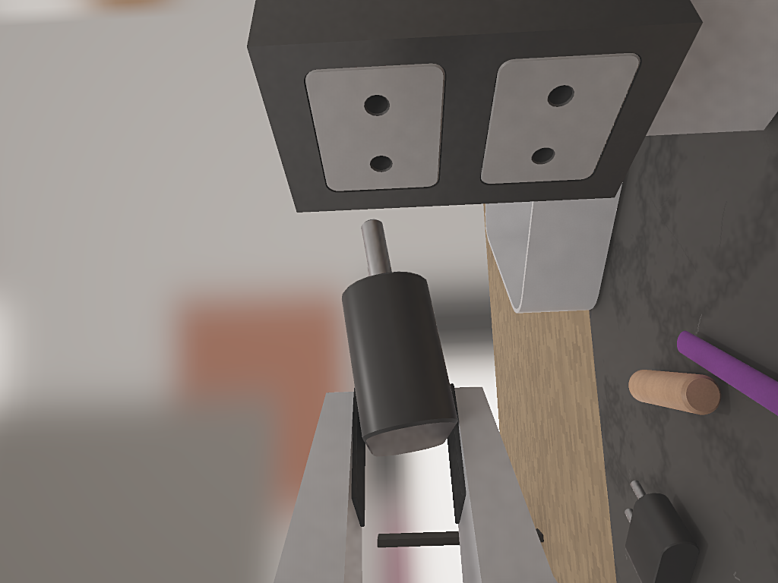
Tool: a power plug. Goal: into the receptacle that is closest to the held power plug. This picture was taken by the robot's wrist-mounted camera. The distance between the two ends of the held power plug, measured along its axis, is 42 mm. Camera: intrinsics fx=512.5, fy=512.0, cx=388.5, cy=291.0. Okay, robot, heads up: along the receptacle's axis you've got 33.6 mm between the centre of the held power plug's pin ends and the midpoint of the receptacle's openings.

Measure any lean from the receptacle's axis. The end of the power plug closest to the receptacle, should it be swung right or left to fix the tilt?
It should be swung right.
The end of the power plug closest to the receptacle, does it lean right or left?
It leans left.
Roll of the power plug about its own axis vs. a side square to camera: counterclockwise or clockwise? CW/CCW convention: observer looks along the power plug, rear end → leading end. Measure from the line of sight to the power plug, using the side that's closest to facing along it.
clockwise
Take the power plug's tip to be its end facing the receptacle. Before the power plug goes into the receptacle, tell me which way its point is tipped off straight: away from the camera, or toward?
Toward
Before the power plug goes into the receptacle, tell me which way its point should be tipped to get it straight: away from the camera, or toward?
Away
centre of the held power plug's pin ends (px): [374, 245]
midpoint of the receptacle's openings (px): [379, 136]
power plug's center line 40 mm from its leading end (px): [407, 430]
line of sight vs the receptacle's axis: 42°
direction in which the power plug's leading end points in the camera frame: [-0.17, -0.91, 0.39]
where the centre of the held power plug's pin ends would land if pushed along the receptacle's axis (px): [372, 137]
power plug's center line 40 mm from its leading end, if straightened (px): [376, 427]
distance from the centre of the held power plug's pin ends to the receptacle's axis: 1.7 mm
